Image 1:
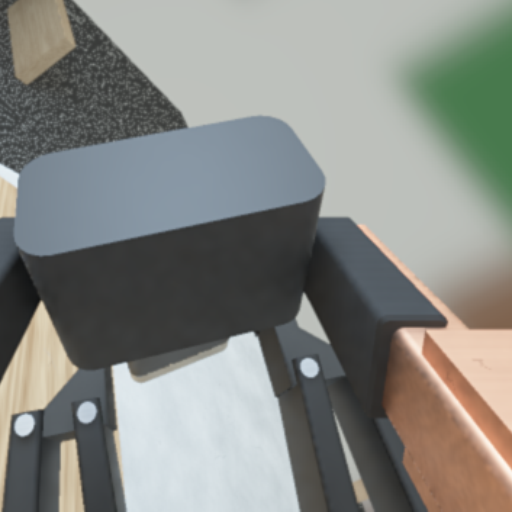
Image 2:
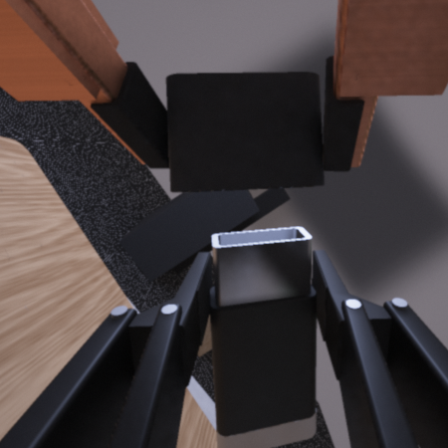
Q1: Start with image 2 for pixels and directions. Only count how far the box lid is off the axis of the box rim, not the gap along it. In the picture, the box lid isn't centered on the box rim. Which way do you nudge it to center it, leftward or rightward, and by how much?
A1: Rightward, 3.9 mm

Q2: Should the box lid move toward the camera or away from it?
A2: away

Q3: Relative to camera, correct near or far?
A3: Far

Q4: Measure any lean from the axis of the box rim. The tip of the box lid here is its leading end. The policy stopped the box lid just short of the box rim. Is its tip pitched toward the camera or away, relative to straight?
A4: Its tip is pitched toward the camera.

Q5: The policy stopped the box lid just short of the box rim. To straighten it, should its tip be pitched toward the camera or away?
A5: Its tip should be pitched away from the camera.
